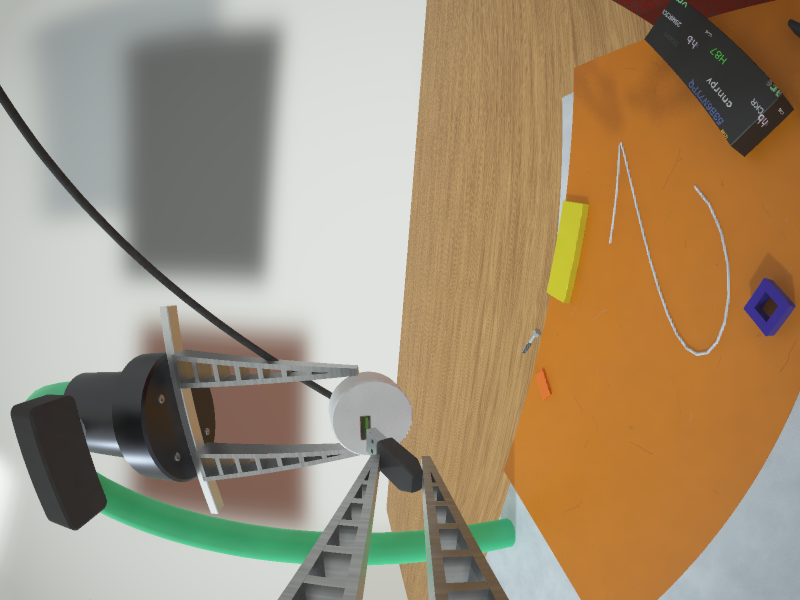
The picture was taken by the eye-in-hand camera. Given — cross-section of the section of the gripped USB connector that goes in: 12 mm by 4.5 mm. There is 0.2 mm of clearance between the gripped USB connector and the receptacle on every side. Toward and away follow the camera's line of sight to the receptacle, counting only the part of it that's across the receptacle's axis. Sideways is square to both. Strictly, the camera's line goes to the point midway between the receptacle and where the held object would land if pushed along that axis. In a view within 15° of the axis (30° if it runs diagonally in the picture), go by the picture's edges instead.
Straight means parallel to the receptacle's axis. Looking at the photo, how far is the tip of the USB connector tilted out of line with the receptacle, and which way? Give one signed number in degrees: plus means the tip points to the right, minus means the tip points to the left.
-13.9°

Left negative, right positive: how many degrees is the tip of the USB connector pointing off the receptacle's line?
-13.9°

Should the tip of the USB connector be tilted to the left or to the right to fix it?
The tip should be tilted to the right.

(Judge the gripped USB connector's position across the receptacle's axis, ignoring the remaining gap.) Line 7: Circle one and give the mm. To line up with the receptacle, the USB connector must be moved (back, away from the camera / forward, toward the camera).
Forward, toward the camera, 1.5 mm

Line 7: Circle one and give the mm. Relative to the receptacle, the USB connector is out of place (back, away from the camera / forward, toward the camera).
Back, away from the camera, 1.5 mm

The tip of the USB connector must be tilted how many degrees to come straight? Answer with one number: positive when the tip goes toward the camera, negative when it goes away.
-12.5°

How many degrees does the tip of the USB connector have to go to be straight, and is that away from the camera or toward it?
12.5°, away from the camera

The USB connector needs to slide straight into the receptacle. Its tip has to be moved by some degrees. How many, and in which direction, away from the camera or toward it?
12.5 degrees, away from the camera.
